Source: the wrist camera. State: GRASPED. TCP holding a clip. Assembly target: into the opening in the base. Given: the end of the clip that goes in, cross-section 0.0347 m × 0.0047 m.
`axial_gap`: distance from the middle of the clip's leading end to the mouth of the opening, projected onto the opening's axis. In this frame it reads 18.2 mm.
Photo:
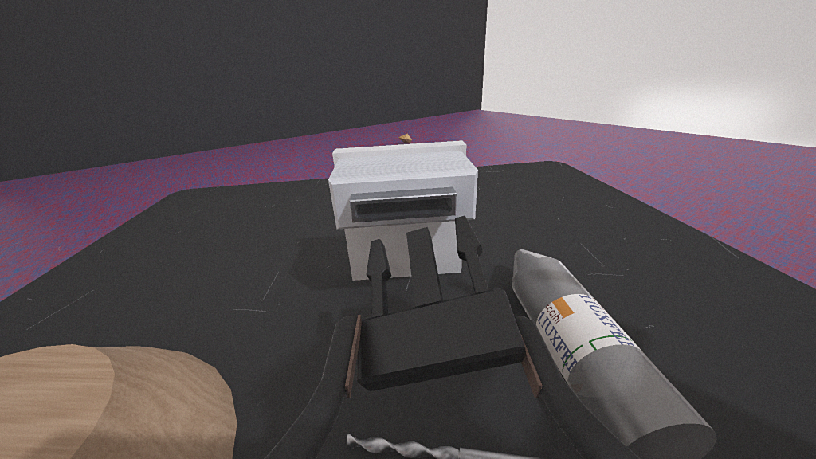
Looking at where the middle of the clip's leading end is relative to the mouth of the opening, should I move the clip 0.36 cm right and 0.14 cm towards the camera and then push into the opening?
No. That move goes the wrong way. Swing the clip's rear end 19 deg towards the camera, pivoting on its leading end. Turn it 16 deg clockwise, as seen from its rear end. Move the clip 0.36 cm left and 0.14 cm towards the camera. Then push it straight in.
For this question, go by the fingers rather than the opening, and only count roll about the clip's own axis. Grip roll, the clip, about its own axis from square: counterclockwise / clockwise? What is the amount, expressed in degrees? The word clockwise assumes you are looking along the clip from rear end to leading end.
counterclockwise, 17 deg
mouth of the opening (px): (403, 208)
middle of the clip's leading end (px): (418, 233)
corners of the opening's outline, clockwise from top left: (354, 204), (452, 197), (451, 212), (356, 218)
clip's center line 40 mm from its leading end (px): (438, 358)
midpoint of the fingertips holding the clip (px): (434, 320)
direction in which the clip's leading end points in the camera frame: [-0.08, -0.73, 0.68]
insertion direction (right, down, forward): [-0.06, -0.47, 0.88]
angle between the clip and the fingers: 19 deg
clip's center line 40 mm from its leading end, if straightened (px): (436, 323)
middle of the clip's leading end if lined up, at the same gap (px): (406, 231)
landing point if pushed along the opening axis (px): (414, 210)
